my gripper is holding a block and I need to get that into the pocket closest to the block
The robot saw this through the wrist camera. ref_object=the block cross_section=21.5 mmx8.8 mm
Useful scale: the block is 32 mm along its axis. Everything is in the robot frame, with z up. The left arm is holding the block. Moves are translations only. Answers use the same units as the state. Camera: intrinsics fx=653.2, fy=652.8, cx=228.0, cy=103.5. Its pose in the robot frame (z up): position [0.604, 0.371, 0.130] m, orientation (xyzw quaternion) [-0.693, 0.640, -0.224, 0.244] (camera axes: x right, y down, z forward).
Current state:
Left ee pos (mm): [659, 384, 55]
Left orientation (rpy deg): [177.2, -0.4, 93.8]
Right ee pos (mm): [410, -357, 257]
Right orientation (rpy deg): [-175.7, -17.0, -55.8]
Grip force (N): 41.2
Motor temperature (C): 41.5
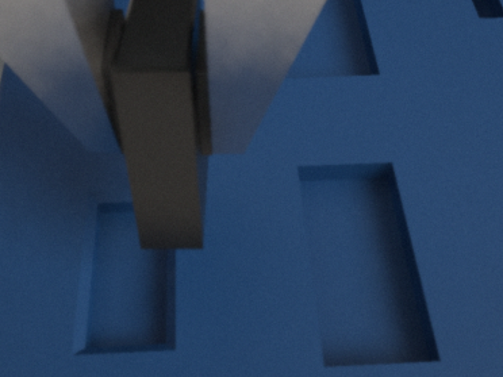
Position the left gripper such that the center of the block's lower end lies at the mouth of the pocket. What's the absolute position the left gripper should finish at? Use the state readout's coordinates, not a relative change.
[652, 392, 44]
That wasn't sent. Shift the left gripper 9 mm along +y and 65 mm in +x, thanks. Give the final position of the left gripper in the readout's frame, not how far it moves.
[724, 393, 55]
